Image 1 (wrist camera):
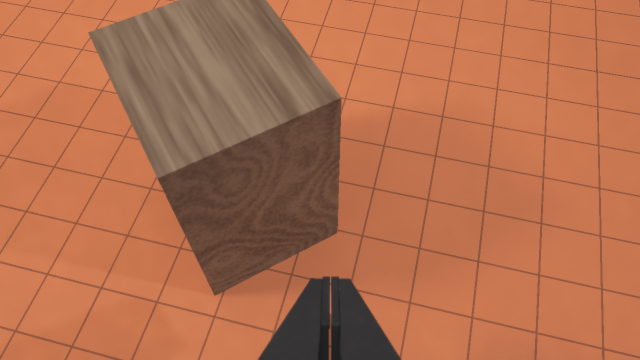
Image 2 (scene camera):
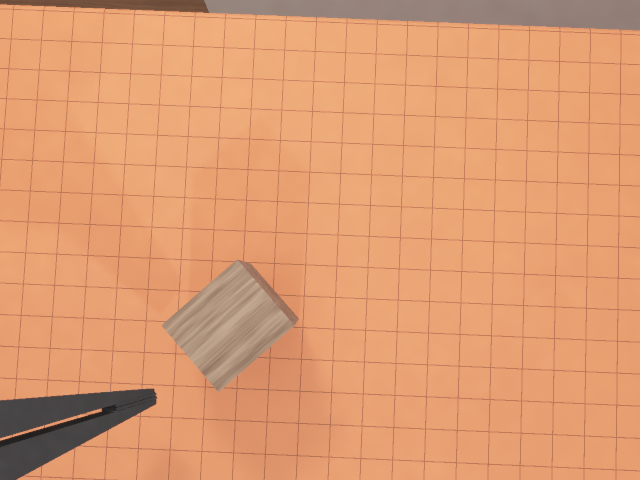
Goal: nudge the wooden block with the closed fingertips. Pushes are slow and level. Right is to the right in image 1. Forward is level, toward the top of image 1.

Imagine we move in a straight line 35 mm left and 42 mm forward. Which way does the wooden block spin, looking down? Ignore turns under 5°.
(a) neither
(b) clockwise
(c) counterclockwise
b

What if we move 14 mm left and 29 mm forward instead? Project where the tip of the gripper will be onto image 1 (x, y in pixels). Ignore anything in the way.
(275, 198)

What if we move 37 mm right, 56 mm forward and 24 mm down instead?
(443, 164)

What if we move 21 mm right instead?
(423, 308)

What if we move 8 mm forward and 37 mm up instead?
(330, 191)

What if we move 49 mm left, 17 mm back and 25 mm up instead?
(48, 356)

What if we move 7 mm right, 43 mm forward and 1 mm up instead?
(353, 152)

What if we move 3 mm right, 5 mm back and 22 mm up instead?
(349, 296)
